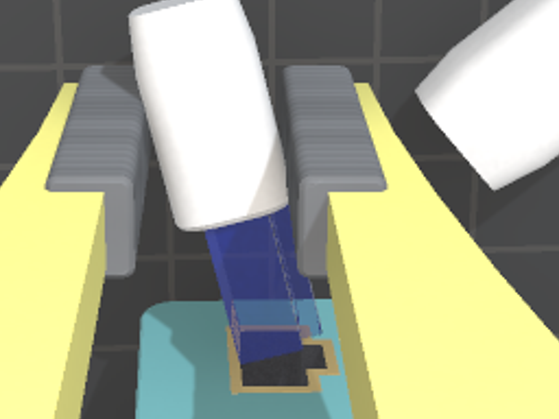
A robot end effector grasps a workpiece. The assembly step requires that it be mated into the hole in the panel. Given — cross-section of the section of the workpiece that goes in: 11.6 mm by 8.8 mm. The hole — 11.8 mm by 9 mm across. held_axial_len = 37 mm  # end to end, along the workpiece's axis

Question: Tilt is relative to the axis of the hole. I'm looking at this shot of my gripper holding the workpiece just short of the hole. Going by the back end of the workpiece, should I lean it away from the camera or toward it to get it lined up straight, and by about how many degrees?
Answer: Toward the camera, 9°

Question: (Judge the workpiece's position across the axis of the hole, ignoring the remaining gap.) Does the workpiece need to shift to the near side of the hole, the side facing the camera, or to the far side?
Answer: near

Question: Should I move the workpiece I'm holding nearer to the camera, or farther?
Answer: I should move it nearer.

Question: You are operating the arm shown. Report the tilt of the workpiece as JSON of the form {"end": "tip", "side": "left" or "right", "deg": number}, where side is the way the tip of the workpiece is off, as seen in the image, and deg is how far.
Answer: {"end": "tip", "side": "right", "deg": 15}

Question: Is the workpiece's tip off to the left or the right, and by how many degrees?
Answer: The right, 15°
